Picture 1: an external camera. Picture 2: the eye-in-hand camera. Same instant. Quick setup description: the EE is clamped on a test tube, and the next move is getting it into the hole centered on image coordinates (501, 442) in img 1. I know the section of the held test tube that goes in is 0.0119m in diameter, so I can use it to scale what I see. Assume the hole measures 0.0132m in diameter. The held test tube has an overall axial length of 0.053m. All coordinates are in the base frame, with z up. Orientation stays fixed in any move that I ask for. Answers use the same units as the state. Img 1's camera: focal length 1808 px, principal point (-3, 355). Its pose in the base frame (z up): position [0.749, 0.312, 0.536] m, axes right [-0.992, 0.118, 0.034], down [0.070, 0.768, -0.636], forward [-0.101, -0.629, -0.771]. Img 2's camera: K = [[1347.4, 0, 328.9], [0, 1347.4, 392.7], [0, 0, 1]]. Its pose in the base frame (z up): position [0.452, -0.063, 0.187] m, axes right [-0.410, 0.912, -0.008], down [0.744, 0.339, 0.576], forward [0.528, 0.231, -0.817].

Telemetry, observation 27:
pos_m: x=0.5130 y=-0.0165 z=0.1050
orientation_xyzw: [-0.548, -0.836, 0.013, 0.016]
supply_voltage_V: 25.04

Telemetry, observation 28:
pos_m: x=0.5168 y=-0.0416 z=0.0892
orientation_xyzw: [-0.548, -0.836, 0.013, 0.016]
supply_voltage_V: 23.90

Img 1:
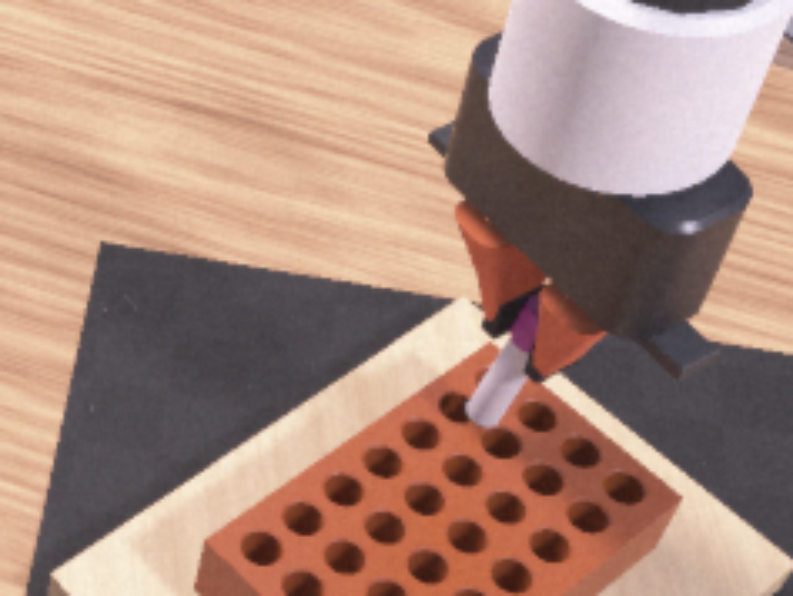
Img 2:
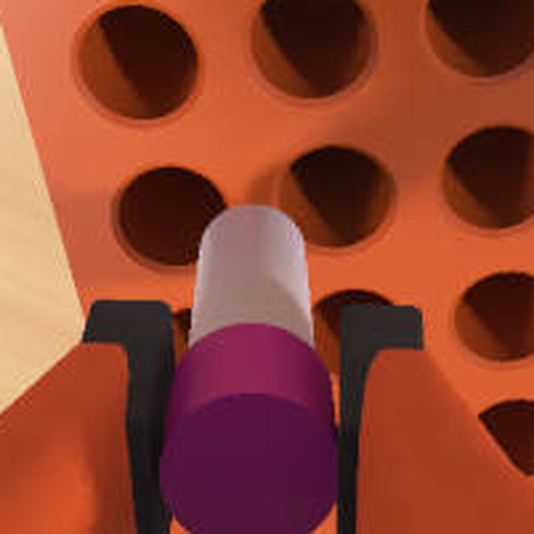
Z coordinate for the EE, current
0.0892

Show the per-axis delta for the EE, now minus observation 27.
x=0.0038 y=-0.0251 z=-0.0158

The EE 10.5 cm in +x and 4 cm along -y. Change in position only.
x=0.1050 y=-0.0400 z=0.0000

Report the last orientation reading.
[-0.548, -0.836, 0.013, 0.016]
